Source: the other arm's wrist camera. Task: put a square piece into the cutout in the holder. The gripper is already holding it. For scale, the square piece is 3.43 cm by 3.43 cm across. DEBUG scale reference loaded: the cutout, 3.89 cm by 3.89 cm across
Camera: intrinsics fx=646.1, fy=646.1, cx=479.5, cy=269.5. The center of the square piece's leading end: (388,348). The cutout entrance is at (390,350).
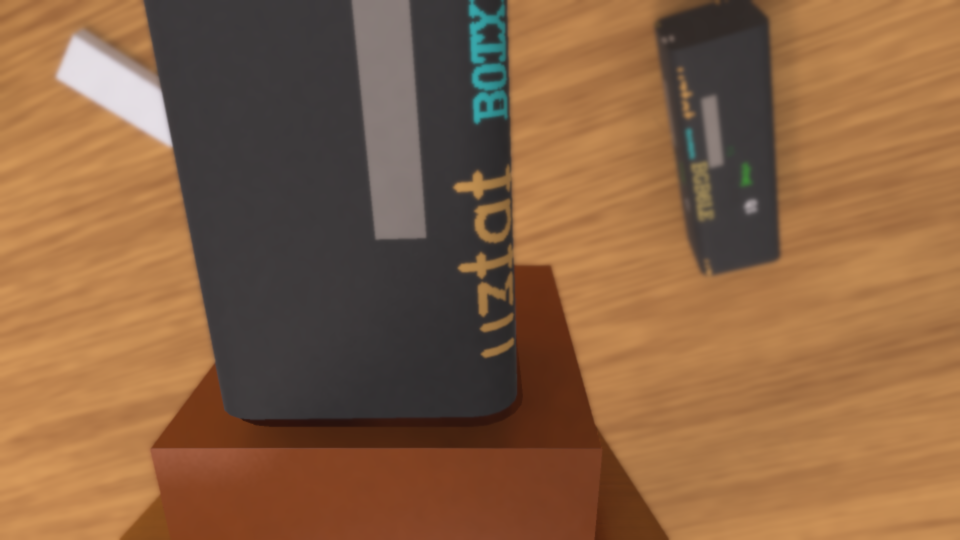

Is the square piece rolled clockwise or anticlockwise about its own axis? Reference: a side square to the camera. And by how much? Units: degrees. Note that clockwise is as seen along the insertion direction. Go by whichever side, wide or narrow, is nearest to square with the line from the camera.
clockwise, 12.6 degrees
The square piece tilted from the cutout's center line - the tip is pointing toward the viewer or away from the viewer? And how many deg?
toward, 3.0 degrees
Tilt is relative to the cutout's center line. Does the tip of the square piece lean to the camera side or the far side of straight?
It leans to the camera side, by 3.0°.
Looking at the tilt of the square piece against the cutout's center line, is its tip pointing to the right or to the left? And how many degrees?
right, 1.9 degrees
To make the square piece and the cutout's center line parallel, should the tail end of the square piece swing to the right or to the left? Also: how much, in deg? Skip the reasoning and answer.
right, 1.9 degrees
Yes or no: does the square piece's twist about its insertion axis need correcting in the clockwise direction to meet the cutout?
No
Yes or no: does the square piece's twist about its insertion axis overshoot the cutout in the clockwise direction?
Yes
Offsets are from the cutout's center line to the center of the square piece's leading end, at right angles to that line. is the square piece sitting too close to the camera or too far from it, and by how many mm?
too close to the camera, 10 mm
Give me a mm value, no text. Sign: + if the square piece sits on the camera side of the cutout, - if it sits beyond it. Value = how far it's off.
10
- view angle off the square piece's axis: 64.3 degrees
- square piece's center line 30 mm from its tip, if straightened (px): (375,122)
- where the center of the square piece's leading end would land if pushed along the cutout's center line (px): (391,386)
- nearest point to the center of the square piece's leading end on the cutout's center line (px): (388,314)
